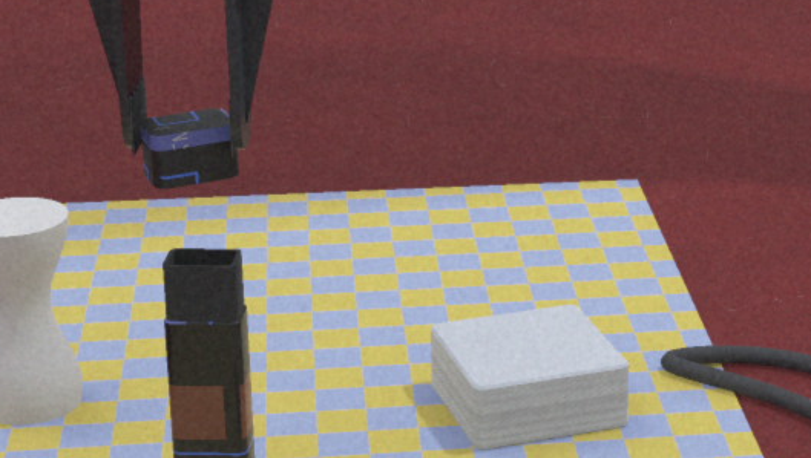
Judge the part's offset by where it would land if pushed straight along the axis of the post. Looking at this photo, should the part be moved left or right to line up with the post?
It should be moved right.

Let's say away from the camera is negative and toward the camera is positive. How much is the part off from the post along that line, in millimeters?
+3.5 mm

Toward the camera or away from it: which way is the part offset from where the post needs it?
Toward

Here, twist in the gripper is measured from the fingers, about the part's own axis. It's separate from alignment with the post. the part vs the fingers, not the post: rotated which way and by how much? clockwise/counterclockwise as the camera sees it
counterclockwise, 25°

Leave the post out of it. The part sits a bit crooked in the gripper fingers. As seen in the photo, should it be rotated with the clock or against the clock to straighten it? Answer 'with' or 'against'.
with

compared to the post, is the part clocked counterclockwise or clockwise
counterclockwise
